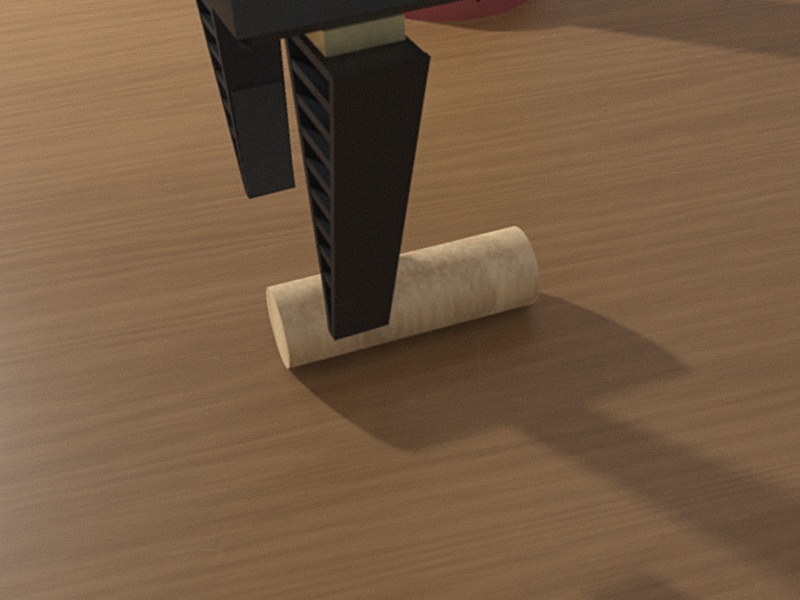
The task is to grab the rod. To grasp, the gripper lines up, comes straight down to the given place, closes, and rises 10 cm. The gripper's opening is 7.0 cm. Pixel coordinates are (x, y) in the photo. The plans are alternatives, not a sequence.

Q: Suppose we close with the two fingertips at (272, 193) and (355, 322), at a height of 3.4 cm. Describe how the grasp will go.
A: The fingers miss it, and close on air.

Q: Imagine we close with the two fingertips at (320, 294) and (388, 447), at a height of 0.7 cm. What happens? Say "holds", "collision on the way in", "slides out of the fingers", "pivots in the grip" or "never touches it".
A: holds

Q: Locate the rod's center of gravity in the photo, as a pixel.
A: (403, 295)

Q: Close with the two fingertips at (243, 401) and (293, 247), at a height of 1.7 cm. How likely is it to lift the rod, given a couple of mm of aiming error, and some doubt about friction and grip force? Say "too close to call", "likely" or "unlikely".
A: unlikely

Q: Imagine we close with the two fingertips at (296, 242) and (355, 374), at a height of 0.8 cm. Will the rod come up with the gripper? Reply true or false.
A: true

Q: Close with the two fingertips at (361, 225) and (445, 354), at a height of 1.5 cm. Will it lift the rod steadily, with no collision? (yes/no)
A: yes

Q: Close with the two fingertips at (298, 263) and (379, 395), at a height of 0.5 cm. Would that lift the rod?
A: Yes.

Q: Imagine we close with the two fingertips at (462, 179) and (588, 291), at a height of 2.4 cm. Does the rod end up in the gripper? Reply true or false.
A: false

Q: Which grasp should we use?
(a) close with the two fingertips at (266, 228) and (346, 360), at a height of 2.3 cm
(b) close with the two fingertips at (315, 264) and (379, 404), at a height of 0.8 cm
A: (b)
